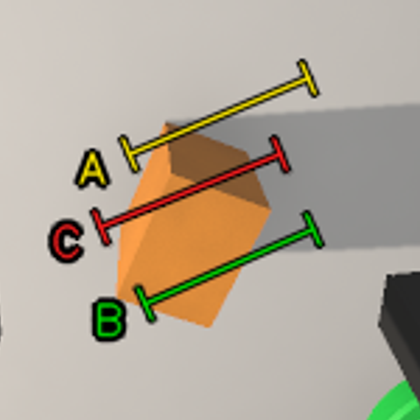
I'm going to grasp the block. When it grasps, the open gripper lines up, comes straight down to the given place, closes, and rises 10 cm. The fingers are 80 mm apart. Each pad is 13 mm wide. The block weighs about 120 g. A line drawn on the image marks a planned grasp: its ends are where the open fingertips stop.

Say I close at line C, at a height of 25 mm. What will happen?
It's held firmly, and lifts cleanly.
